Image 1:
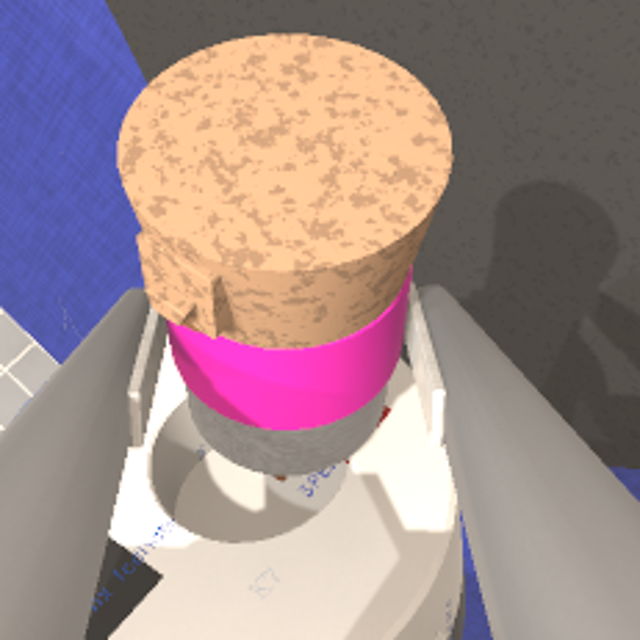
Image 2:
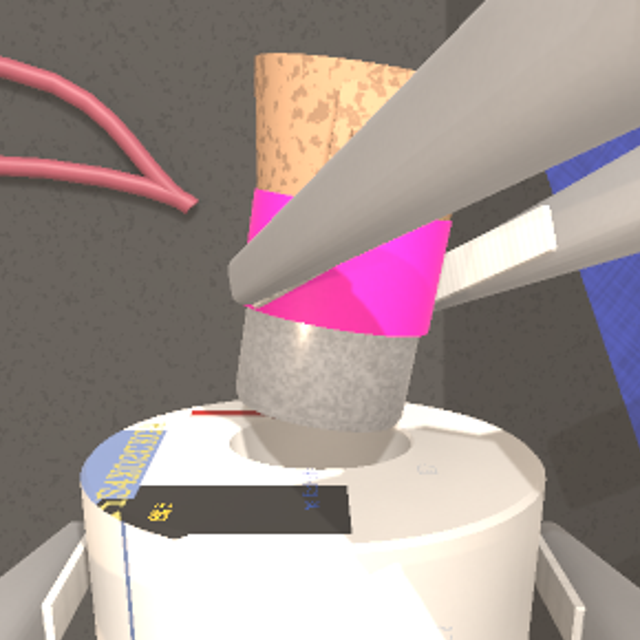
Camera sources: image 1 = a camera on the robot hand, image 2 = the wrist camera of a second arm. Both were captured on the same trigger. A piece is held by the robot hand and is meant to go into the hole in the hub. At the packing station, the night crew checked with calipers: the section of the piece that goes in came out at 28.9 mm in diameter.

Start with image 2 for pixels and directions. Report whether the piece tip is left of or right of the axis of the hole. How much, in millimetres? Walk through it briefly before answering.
Tip at [317, 407], hole at [319, 438]
Gap along the axis ≈ 2.5 mm
Pushed straight in, it lands at [317, 421]
Its miss has a component of 2.2 px left
Scale that way ≈ 5.94 px/mm
Offset = 2.2 / 5.94 = 0.4 mm
So: Left, 0.4 mm
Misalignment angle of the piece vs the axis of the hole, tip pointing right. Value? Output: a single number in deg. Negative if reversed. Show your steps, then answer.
Tip at [317, 407]
50 mm back along its center line: [373, 90]
If it were straight, that would be at [319, 85]
The difference has a component of 54.4 px right
At about 6.61 px/mm, that's 54.4 / 6.61 = 8.2 mm
Its rear end leans asin(8.2 / 50) = 9° that way, so its tip points left
So: -9
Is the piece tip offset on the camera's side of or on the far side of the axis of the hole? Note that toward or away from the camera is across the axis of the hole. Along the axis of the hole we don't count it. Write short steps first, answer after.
Image 2: tip at [317, 407], hole at [319, 438]
Image 1: tip at [286, 393], hole at [249, 449]
Let g be the gap along the axis, d the offset away from image 2's camera, and s the offset to the right in image 2
s ≈ -0.4 mm
In image 2 it looks 5.2 mm out along the axis: 0.95 g + 0.3 d = 5.2
In image 1 it looks 7.7 mm across the axis (right is positive): 0.82 d + 0.57 s = 7.7
Solving: g = 2.4 mm, d = 9.7 mm
So: Far side
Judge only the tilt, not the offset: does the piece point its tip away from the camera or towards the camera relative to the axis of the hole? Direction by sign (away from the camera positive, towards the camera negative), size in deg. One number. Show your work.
If it were straight, the piece would be seen about 74° from end-on
It's seen about 77° from end-on
Its rear end leans 77 - 74 = 3° away from the camera, so its tip points towards the camera
So: -3
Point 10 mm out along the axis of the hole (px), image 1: [236, 408]
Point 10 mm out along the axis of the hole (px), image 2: [320, 378]
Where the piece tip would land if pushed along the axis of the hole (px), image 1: [288, 403]
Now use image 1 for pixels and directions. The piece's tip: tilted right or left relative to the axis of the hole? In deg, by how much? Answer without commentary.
Left, 7°
